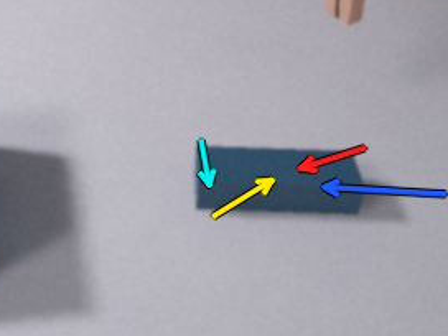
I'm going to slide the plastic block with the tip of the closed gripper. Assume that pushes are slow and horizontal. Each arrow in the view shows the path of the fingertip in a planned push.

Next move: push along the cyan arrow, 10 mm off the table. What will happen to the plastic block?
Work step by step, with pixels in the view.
The push goes from [201, 141] to [209, 185].
In the view, it goes mostly down.
The center of mass is at [275, 179].
The push's line passes left of the center of mass.
Pushing down, left of the center of mass, turns it counterclockwise.
Answer: It slides, and turns counterclockwise by about 35° (seen from above).
